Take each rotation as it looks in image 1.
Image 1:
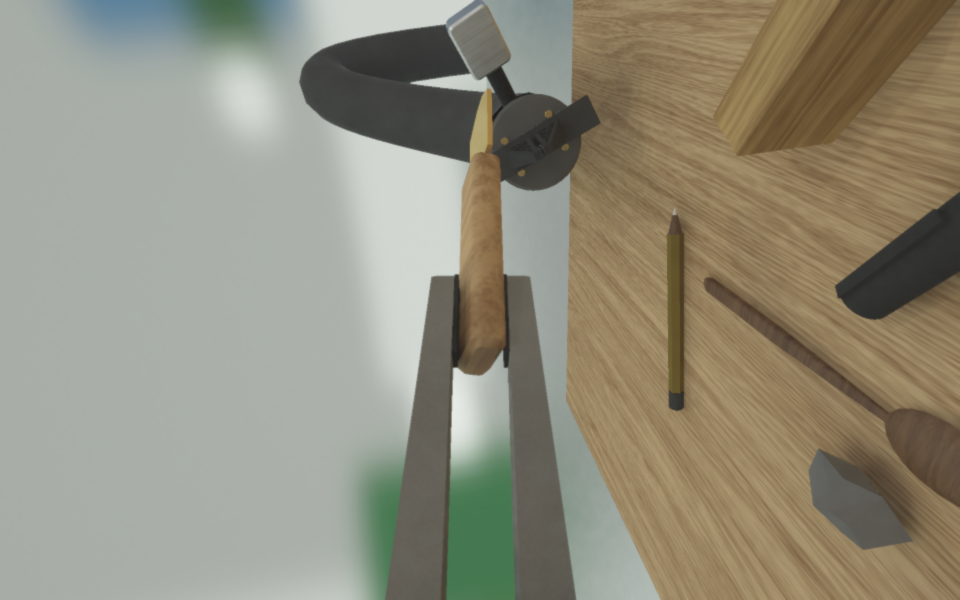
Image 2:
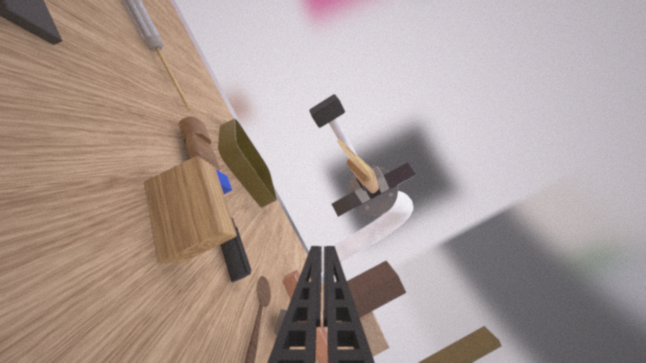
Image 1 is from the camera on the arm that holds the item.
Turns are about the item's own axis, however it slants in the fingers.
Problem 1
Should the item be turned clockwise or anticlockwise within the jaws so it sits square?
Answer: anticlockwise

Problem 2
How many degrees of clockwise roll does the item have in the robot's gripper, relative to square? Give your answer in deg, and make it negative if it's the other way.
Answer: 15
